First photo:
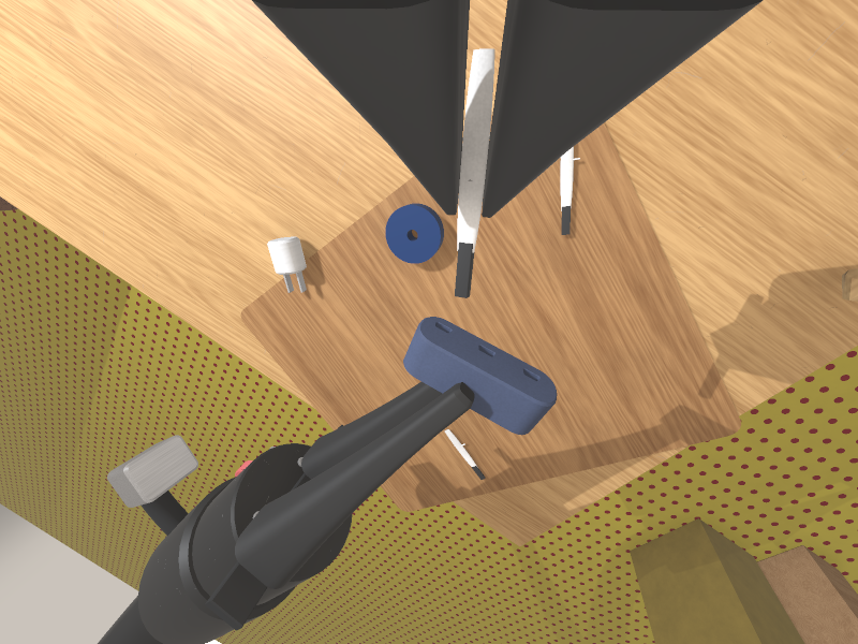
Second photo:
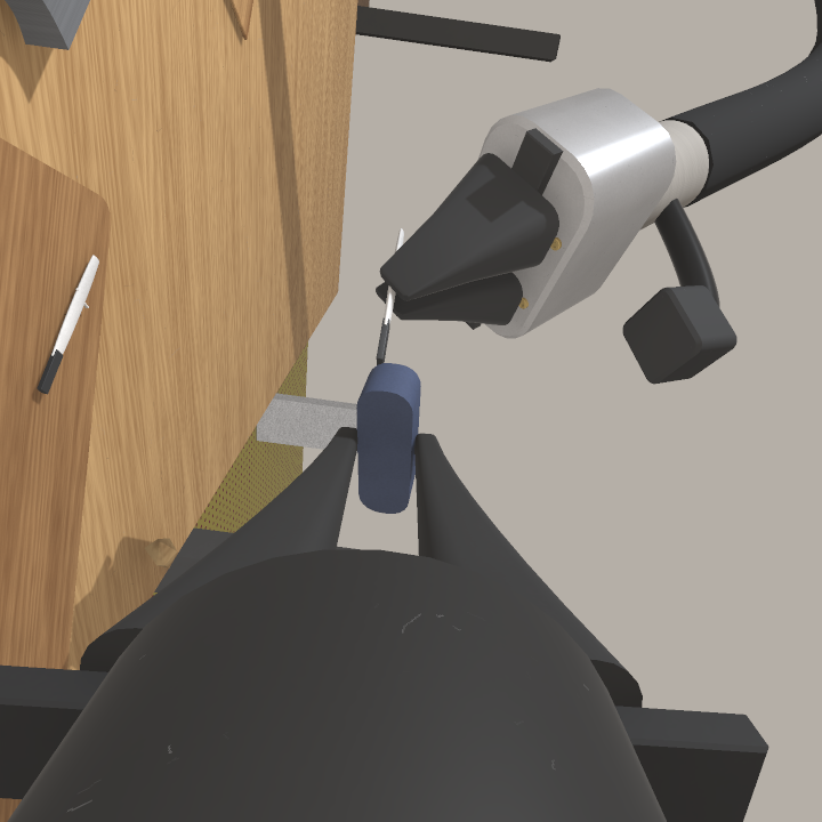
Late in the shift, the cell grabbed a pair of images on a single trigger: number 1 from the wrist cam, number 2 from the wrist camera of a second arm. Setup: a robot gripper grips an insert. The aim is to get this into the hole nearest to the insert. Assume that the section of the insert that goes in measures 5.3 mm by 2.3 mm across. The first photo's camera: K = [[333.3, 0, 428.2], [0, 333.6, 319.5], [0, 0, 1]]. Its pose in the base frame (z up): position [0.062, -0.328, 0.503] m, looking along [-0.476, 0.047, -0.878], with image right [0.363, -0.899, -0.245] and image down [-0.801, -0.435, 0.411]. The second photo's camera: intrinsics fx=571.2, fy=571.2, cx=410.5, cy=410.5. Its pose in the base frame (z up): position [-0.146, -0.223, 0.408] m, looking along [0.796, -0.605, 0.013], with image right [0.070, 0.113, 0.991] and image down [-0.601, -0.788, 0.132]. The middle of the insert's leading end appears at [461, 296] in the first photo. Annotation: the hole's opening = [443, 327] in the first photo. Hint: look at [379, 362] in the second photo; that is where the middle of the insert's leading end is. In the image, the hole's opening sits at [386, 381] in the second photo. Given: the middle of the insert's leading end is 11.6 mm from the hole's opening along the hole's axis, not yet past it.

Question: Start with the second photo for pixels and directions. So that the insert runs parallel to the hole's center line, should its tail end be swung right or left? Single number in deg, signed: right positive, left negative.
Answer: 10
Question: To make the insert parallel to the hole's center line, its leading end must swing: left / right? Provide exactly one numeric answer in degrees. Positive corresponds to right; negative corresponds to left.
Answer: -10
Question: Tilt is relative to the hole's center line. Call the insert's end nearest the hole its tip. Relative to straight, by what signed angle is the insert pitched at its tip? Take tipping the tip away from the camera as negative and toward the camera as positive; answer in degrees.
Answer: -18°
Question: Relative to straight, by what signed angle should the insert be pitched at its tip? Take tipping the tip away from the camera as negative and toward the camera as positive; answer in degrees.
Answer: +18°
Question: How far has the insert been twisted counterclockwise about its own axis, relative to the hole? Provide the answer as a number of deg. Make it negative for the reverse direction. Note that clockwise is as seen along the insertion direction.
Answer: 0
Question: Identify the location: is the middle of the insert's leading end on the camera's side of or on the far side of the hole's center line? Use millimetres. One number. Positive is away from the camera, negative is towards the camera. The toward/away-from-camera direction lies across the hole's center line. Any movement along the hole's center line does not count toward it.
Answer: 1.9
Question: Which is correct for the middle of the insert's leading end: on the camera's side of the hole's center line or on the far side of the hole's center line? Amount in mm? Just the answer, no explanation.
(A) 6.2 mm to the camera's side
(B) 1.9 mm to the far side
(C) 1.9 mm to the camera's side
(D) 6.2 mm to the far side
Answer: B
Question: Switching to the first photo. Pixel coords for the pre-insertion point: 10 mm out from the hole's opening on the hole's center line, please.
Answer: [454, 305]
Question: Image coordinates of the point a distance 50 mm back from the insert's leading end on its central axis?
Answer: [477, 126]
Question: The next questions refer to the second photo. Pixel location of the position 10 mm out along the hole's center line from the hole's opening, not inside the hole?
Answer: [392, 365]
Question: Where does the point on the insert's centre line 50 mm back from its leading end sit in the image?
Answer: [396, 262]
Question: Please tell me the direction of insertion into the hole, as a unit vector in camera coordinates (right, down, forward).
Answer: [-0.17, 0.59, -0.79]
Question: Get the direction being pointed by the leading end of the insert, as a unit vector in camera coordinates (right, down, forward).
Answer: [-0.10, 0.83, -0.55]
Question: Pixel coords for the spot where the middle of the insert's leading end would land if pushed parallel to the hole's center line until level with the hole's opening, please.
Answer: [372, 381]
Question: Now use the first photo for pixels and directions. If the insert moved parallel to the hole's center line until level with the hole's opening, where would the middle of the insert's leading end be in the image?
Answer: [448, 322]
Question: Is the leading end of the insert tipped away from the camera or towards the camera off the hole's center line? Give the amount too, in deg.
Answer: towards, 6°
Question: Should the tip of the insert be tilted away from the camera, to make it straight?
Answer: Yes
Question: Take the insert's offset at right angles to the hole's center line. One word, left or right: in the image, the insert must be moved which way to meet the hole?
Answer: left
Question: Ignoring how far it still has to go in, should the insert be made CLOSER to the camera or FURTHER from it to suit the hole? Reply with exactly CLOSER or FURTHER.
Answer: CLOSER
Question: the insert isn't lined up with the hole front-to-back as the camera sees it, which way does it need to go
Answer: forward, toward the camera
